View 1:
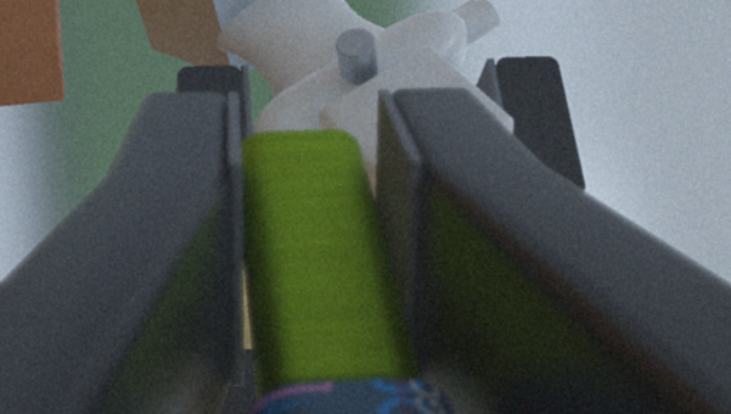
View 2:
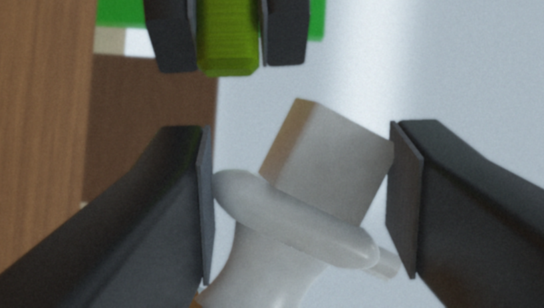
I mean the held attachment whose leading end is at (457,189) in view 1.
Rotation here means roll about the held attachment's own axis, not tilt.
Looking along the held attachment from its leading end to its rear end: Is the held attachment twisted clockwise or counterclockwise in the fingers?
counterclockwise

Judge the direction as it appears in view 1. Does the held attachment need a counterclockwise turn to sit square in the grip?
no

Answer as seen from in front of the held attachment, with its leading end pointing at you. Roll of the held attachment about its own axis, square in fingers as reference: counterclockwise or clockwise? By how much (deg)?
12 degrees counterclockwise

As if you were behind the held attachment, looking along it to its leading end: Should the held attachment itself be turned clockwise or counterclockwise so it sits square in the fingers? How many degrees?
12 degrees counterclockwise
